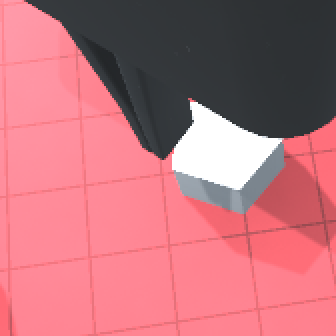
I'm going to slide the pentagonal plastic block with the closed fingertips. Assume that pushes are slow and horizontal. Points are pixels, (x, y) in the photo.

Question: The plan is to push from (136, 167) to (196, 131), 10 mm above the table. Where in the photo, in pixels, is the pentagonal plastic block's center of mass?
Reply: (226, 152)

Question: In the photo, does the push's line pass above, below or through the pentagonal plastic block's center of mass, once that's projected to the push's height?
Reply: Above it

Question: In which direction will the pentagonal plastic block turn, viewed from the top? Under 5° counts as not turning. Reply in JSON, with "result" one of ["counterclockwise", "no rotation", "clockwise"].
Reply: {"result": "clockwise"}
